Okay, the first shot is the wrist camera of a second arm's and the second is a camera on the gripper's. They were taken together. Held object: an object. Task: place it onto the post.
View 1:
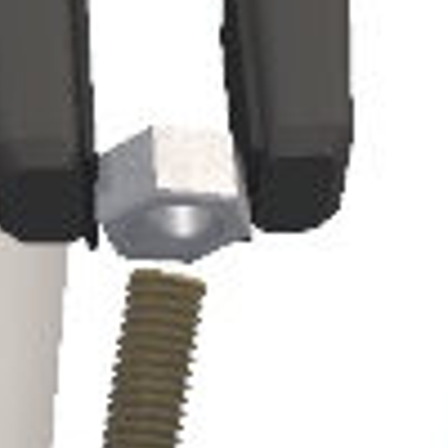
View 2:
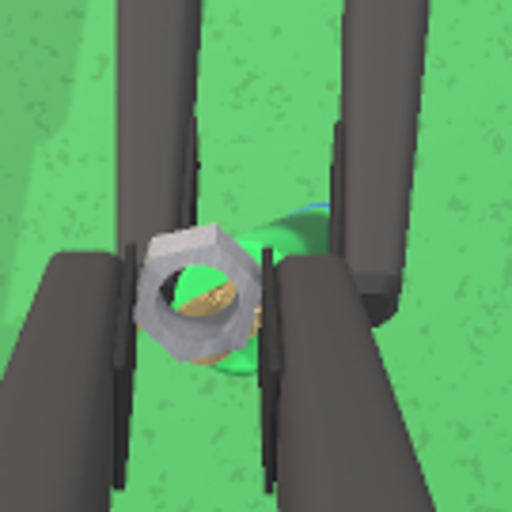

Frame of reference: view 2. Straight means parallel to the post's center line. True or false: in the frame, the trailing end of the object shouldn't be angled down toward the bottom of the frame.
True
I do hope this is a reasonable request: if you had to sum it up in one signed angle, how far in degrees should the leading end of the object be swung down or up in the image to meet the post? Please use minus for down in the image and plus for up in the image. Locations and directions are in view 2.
-16°
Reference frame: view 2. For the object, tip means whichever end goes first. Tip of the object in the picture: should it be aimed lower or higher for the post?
lower
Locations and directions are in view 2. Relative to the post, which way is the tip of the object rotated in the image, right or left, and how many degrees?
Left, 12 degrees
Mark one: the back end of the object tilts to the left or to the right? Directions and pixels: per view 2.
right
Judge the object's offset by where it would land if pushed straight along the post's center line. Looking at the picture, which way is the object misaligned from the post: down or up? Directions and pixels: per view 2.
Up
